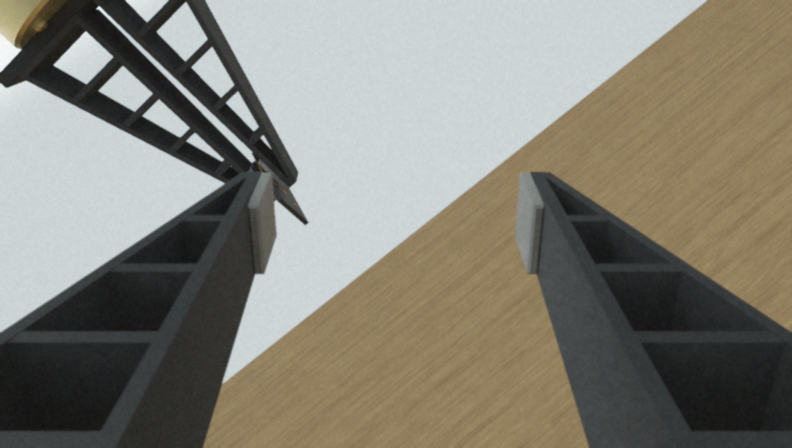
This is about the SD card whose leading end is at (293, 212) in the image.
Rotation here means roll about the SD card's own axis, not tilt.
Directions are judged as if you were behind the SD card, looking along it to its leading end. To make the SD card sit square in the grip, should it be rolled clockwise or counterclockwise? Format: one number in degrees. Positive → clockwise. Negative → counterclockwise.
8
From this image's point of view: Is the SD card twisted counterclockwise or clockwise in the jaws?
Clockwise
